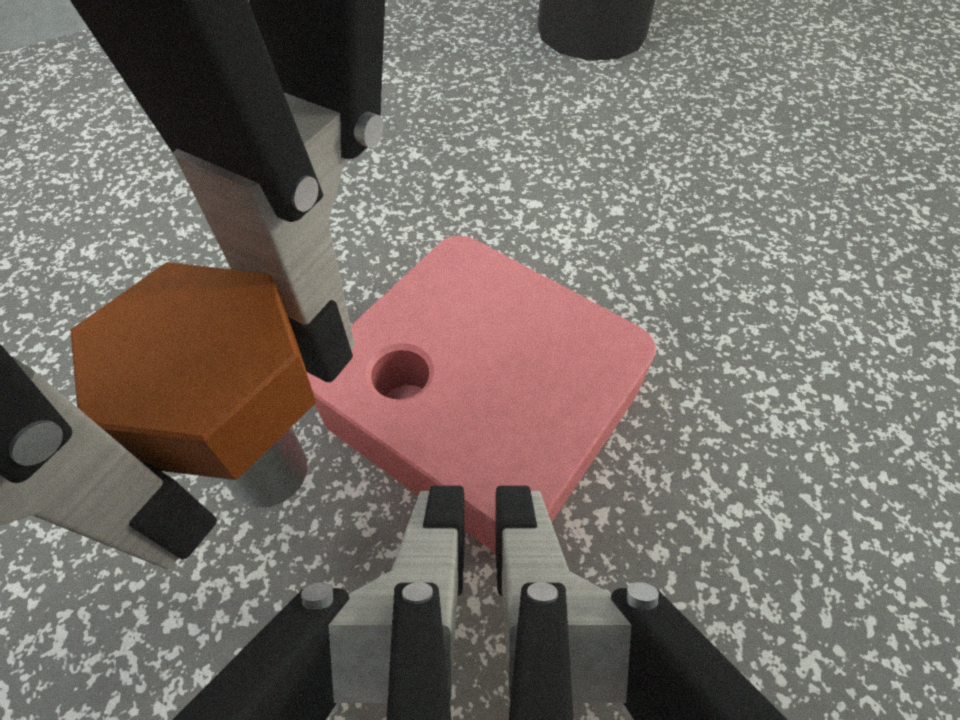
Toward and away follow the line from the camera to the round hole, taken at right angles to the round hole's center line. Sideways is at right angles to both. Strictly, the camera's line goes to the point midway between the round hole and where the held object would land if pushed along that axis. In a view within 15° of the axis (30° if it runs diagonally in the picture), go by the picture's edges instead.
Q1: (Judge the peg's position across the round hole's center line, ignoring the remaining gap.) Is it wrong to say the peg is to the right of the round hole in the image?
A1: Yes
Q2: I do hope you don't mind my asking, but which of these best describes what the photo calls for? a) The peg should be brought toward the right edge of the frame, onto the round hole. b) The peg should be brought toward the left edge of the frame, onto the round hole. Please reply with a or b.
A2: a
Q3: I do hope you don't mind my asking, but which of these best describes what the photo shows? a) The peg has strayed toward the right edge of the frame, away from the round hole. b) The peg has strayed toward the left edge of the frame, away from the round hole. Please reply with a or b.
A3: b
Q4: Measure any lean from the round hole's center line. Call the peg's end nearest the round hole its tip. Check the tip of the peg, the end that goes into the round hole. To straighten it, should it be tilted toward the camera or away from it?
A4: Toward the camera
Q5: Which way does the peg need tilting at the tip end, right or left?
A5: Right
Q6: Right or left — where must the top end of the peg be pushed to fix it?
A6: It must be pushed to the left.
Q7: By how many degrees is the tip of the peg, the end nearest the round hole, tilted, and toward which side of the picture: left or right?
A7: 2° to the left
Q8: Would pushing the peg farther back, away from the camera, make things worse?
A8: No
